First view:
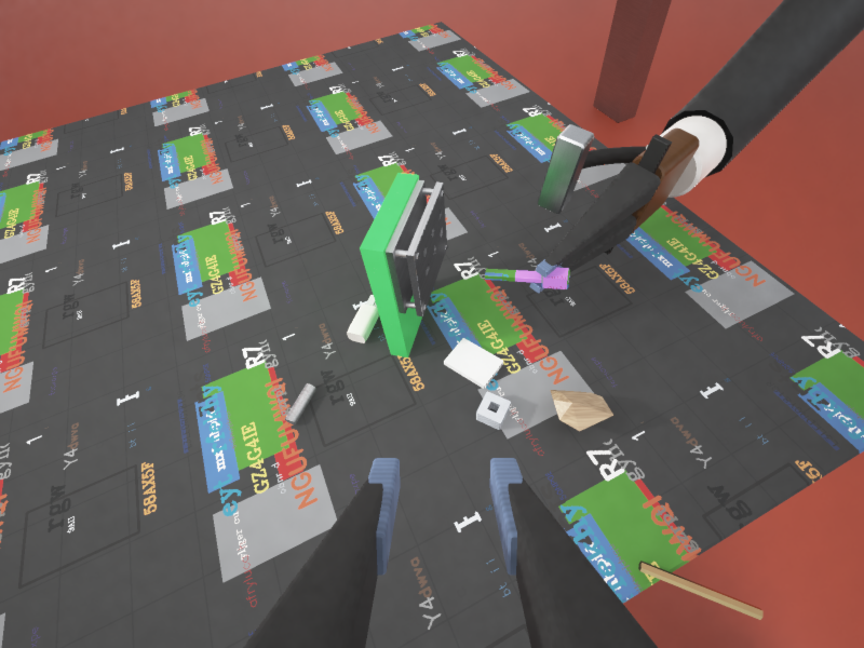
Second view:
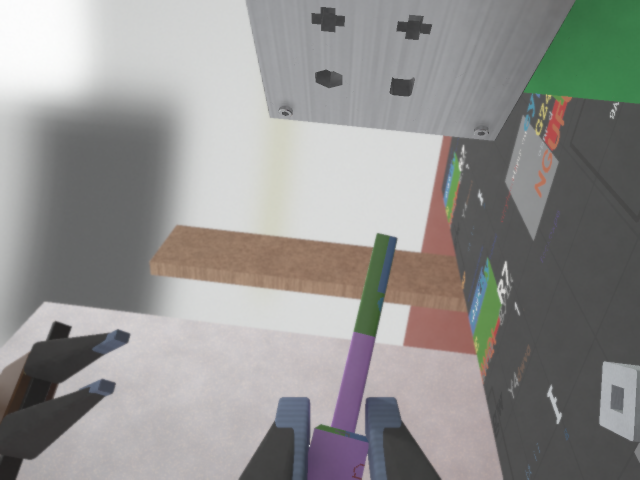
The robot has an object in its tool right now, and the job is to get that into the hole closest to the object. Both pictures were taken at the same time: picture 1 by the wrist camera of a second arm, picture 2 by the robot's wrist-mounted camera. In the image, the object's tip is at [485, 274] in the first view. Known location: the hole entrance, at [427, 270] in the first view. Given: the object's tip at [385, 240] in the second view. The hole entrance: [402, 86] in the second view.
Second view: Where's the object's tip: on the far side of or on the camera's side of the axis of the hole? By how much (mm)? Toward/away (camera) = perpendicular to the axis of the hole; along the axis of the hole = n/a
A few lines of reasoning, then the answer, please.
The second view: tip at [385, 240], hole at [402, 86]
The first view: tip at [485, 274], hole at [427, 270]
Let g be the gap along the axis, d the offset away from the second view's camera, and s the offset to the right in the second view
s ≈ -0.5 mm
In the second view it looks 33.0 mm out along the axis: 0.81 g + 0.59 d = 33.0
In the first view it looks 42.8 mm out along the axis: 0.97 g - 0.15 d + 0.19 s = 42.8
Solving: g = 43.6 mm, d = -3.9 mm
Final answer: Camera's side, 3.9 mm
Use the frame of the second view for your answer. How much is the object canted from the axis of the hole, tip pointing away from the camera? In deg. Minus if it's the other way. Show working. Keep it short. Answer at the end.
If it were straight, the object would be seen about 71° from end-on
It's seen about 70° from end-on
Its rear end leans 71 - 70 = 1° towards the camera, so its tip points away from the camera
Final answer: 1
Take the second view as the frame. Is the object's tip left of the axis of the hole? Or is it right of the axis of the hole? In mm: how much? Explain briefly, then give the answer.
Tip at [385, 240], hole at [402, 86]
Gap along the axis ≈ 43.6 mm
Pushed straight in, it lands at [400, 76]
Its miss has a component of 2.2 px left
Scale that way ≈ 3.99 px/mm
Offset = 2.2 / 3.99 = 0.6 mm
Final answer: Left, 0.6 mm
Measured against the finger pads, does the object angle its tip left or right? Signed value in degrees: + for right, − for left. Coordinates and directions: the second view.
14
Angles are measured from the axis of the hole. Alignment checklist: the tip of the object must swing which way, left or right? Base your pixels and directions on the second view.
left
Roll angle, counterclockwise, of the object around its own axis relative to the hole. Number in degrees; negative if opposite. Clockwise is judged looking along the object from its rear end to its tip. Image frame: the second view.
0
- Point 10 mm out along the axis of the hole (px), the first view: [440, 272]
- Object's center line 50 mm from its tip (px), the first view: [556, 278]
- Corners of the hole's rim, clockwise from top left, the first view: [428, 263], [429, 268], [426, 276], [425, 271]
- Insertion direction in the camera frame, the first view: [-0.96, -0.17, 0.20]
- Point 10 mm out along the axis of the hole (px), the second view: [399, 119]
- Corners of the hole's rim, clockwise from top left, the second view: [392, 74], [415, 76], [410, 96], [389, 94]
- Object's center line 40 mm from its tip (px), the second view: [343, 427]
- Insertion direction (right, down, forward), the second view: [0.12, -0.94, 0.33]
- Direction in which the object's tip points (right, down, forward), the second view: [0.25, -0.91, 0.33]
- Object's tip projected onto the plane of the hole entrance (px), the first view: [428, 265]
